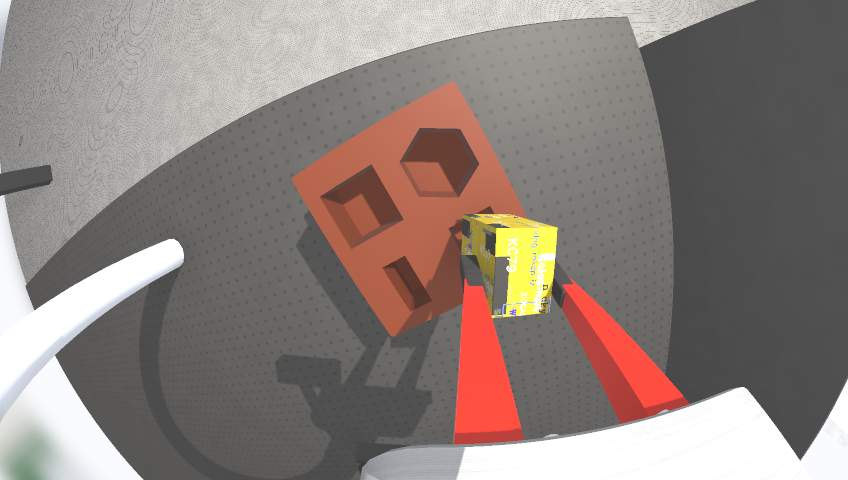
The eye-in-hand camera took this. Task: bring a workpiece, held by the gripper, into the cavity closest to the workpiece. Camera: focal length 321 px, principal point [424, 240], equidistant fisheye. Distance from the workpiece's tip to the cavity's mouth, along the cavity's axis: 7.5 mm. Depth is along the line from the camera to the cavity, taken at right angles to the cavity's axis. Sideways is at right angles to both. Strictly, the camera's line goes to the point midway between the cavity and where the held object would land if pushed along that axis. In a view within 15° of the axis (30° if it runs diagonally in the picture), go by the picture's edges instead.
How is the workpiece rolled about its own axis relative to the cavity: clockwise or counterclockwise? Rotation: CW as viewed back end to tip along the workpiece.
clockwise
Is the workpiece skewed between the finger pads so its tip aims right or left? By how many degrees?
left, 7.9 deg
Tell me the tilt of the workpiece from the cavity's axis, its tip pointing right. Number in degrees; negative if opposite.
-9.1
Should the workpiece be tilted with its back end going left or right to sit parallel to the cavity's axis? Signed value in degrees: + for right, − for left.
-9.1
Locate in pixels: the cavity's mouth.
[483, 244]
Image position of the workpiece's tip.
[484, 246]
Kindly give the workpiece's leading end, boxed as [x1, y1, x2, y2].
[460, 213, 507, 278]
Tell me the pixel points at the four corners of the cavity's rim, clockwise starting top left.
[448, 228], [490, 205], [517, 260], [477, 281]
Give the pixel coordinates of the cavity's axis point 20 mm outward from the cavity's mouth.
[488, 252]
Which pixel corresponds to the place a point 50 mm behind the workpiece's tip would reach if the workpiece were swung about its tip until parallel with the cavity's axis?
[498, 270]
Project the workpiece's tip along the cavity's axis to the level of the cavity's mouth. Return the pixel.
[482, 243]
